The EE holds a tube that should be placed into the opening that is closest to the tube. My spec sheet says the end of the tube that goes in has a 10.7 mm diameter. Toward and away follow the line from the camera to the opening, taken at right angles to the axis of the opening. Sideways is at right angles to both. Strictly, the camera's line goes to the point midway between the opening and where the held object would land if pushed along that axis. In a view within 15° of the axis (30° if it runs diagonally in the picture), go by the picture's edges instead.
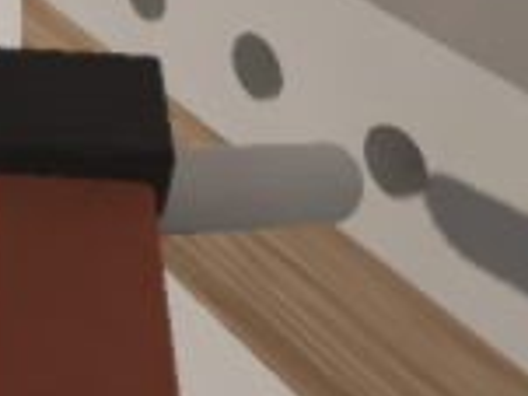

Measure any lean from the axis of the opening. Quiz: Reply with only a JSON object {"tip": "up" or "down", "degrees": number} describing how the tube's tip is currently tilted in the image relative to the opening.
{"tip": "down", "degrees": 15}

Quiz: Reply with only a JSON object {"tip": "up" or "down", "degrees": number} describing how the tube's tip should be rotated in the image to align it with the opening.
{"tip": "up", "degrees": 15}

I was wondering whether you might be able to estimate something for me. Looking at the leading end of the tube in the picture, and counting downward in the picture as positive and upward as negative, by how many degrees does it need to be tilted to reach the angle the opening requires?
-15°

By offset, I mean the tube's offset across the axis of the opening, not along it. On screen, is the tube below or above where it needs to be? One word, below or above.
above

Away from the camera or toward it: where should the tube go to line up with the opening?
Toward it

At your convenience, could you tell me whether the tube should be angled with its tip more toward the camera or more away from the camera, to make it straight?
Toward

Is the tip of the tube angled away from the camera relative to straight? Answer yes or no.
yes
